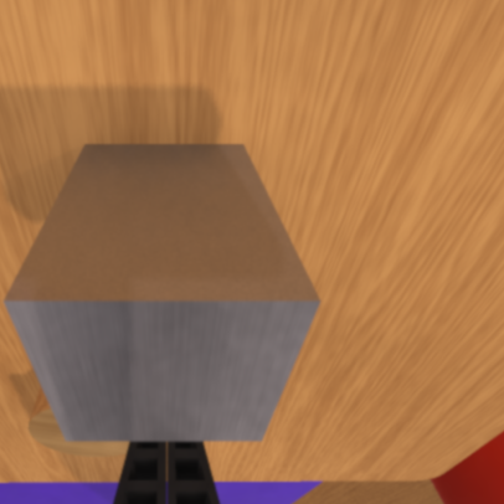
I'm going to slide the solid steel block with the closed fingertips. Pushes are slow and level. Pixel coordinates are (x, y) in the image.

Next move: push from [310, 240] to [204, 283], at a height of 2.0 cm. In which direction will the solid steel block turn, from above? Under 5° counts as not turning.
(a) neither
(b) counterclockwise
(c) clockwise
c
